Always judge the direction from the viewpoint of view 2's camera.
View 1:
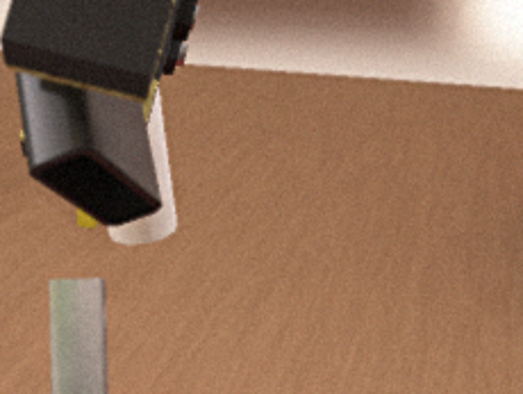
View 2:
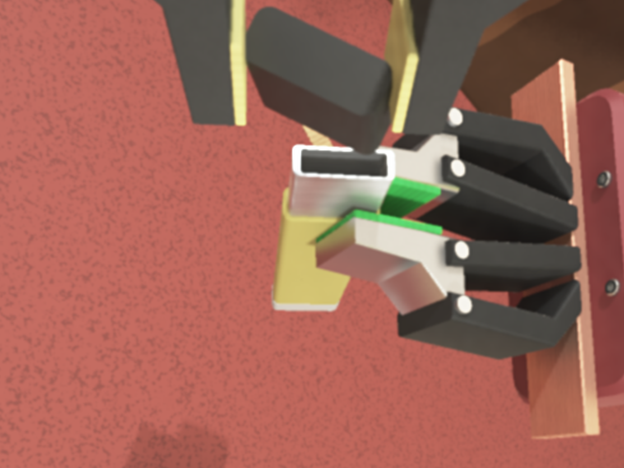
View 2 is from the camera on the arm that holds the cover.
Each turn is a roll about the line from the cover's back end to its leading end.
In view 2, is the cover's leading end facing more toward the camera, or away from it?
Away
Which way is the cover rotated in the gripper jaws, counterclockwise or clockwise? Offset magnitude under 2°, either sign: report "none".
Clockwise
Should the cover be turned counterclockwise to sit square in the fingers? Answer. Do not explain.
Yes
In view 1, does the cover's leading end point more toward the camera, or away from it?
Toward
